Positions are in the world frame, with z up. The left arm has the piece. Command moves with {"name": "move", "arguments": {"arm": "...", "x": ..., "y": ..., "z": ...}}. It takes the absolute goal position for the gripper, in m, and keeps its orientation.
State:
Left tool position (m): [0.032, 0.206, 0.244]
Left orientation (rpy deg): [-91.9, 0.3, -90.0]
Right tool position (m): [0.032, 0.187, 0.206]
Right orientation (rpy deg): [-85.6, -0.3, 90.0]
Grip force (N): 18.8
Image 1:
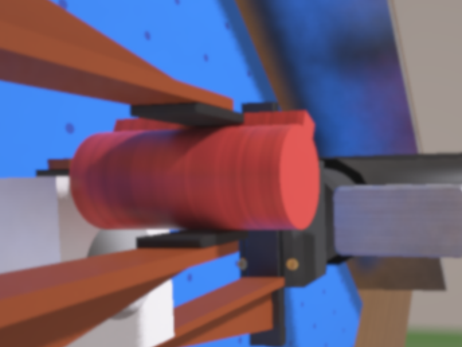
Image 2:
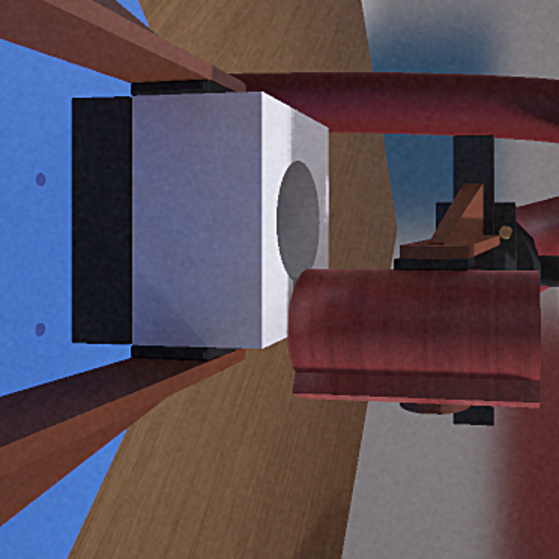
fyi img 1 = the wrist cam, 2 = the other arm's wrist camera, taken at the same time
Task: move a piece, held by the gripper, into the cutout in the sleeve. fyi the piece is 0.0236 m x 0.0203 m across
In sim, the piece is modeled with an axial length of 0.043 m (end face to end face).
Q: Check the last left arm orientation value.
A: [-91.9, 0.3, -90.0]
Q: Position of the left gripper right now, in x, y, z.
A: [0.032, 0.206, 0.244]
